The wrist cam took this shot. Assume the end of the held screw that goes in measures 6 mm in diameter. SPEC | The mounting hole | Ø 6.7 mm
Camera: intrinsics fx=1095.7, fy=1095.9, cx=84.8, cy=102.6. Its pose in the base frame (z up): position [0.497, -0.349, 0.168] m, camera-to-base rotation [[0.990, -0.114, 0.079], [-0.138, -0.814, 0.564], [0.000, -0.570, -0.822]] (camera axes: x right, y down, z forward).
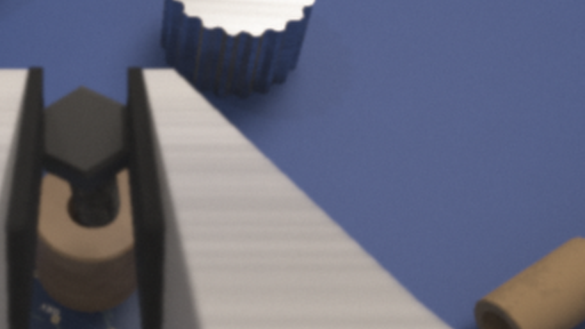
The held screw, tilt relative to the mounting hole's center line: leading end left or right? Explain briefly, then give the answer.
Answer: Leading end at (98, 207)
20 mm back along its center line: (87, 152)
If it were straight, that would be at (99, 120)
The difference has a component of 11.4 px left
At about 8.84 px/mm, that's 11.4 / 8.84 = 1.3 mm
Its top leans asin(1.3 / 20) = 4° that way, so its leading end points right
Final answer: Right
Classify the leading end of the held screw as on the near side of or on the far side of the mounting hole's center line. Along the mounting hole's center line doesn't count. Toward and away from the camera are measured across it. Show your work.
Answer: Leading end at (98, 207), mounting hole at (90, 207)
Gap along the axis ≈ 8.1 mm
Pushed straight in, it lands at (97, 236)
Its miss has a component of 29.2 px to the near side
Scale that way ≈ 6.49 px/mm
Offset = 29.2 / 6.49 = 4.5 mm
Final answer: Near side
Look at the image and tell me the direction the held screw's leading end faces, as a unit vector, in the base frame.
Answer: [0.10, 0.19, -0.98]
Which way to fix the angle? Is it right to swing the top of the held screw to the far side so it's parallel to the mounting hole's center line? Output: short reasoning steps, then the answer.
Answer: If it were straight, the held screw would be seen about 29° from end-on
It's seen about 18° from end-on
Its top leans 29 - 18 = 11° to the near side, so its leading end points to the far side
Final answer: Yes
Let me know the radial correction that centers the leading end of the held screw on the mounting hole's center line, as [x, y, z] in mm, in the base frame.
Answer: [-0.3, 4.6, 0.0]
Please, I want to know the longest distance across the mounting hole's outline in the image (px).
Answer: 48
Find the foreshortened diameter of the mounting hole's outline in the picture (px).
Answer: 42
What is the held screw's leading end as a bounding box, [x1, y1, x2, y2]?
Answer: [76, 185, 120, 228]
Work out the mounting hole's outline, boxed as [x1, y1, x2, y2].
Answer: [66, 186, 114, 228]
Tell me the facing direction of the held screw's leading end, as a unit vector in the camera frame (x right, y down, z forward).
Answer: [0.07, 0.39, 0.92]
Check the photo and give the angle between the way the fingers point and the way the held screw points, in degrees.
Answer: 44
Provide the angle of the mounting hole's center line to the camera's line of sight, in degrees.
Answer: 29
